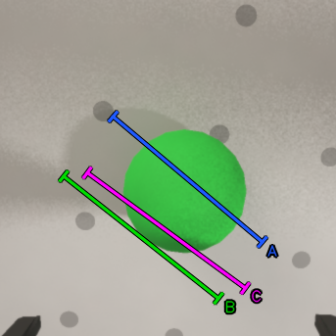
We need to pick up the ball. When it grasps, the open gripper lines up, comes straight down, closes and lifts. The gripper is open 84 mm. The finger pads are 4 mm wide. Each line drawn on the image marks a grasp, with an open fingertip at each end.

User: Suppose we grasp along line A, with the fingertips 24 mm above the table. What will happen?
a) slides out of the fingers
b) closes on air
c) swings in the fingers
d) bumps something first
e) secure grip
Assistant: e
